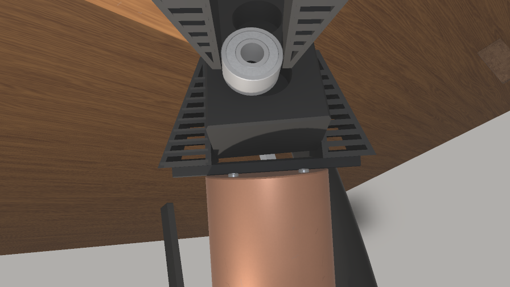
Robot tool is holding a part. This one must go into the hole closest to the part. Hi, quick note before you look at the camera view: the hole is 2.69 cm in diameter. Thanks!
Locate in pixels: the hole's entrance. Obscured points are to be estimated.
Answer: (263, 72)
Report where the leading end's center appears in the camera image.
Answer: (250, 70)
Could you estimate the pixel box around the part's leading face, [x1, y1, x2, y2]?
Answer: [222, 46, 278, 95]
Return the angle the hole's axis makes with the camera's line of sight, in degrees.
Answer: 39.8°
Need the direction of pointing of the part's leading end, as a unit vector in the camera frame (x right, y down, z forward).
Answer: [-0.06, 0.30, 0.95]
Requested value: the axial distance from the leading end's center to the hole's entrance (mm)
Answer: 2.2 mm
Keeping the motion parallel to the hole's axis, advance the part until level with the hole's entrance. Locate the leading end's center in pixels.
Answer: (251, 73)
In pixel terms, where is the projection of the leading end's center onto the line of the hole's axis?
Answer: (263, 69)
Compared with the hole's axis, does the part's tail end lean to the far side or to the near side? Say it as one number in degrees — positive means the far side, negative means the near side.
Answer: -7.9
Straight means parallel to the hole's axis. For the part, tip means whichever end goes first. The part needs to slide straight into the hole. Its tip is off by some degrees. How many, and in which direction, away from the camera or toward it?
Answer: 7.9 degrees, away from the camera.
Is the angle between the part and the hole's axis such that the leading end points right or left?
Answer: left
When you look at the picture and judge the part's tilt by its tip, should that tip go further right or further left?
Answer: The tip should go further right.
